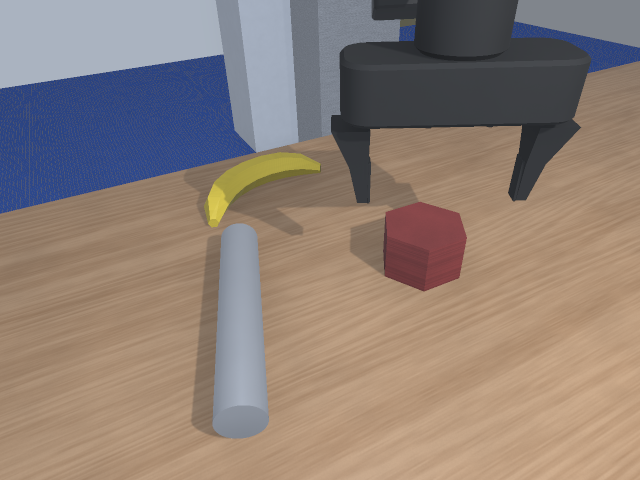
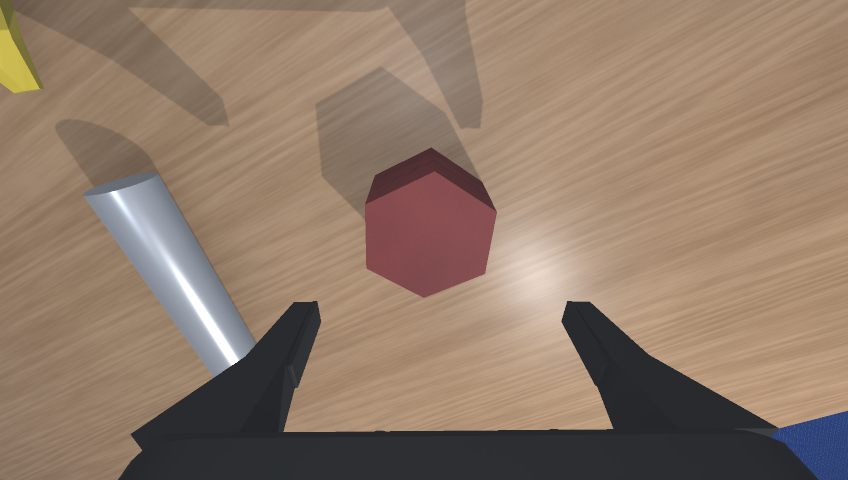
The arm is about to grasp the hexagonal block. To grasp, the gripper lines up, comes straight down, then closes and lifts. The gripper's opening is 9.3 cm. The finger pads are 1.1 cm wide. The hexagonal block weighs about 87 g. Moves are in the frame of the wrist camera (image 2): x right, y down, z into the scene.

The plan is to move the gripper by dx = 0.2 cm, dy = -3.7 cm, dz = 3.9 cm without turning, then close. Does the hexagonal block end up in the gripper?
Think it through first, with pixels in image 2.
Open fingertips: (347, 218) and (534, 219)
Their height above the table: 1.4 cm
Way in: clear.
The fingers overlap it by 2.3 cm from their tips.
Width at the pads: 5.4 cm
Once gripped, the pads press on it head-on.
Weight: about 87 g
Center of mass: (427, 222), 0.1 cm horizontally from the middle of where it's gripped
The pads can hold that.
Answer: Yes.
